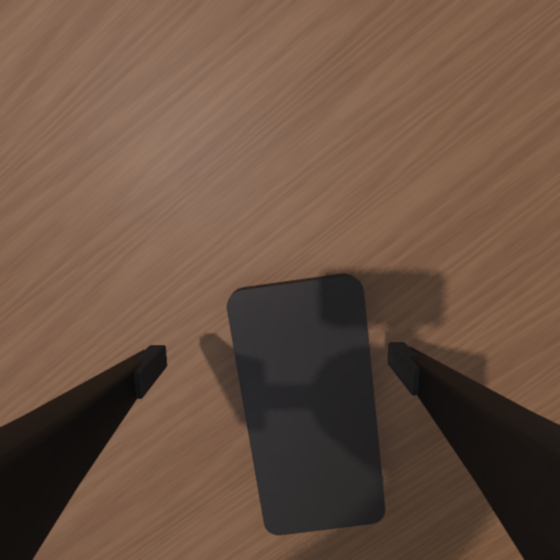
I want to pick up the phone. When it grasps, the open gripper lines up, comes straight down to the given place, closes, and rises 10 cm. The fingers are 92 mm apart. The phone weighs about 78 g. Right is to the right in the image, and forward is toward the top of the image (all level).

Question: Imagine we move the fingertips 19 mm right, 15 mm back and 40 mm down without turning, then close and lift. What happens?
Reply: It's held firmly, and lifts cleanly.
